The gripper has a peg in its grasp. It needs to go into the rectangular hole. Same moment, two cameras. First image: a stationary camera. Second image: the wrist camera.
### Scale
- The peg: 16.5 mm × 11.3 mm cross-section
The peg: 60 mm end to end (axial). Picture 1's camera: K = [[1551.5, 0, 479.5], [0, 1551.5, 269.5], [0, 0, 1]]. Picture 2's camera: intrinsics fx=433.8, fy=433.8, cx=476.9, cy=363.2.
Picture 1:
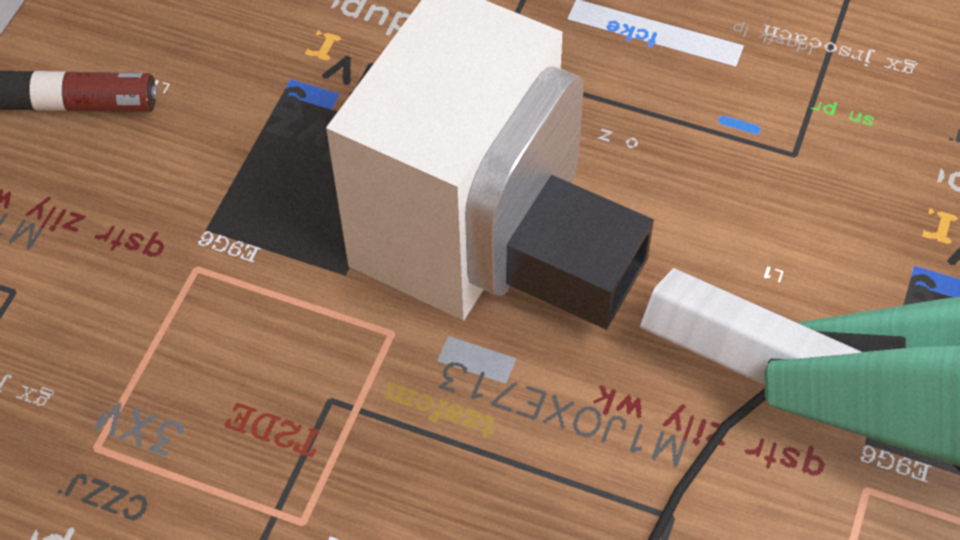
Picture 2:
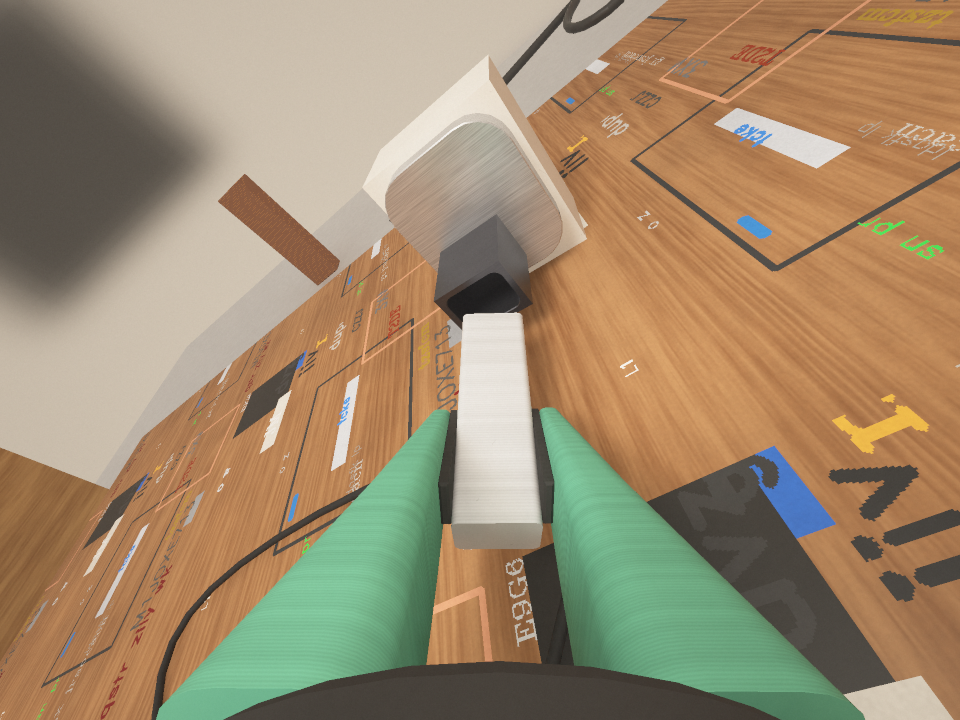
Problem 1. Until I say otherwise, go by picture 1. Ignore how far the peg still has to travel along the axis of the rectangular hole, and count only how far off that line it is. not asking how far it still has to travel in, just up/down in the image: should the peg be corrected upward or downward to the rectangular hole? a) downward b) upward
b

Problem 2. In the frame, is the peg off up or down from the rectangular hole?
down

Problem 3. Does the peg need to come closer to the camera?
Yes.

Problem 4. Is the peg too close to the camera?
No.

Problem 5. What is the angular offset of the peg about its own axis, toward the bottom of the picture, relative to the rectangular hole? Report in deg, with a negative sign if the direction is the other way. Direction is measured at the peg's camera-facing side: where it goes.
-34
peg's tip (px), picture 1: (657, 297)
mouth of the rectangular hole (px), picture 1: (630, 275)
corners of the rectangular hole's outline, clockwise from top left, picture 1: (649, 230), (645, 260), (610, 319), (614, 290)
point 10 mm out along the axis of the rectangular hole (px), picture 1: (668, 292)
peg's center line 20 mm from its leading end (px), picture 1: (734, 332)
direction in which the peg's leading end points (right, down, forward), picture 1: [-0.87, -0.41, 0.26]
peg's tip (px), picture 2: (492, 329)
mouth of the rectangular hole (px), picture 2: (483, 302)
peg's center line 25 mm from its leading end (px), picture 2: (494, 396)
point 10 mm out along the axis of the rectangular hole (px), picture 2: (483, 324)
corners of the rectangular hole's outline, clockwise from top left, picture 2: (443, 302), (496, 269), (523, 302), (471, 331)
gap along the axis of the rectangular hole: 7 mm
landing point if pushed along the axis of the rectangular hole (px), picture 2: (492, 312)
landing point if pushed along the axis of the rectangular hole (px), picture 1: (629, 284)

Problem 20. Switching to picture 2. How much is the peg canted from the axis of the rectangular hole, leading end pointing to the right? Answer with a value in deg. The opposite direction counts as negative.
0
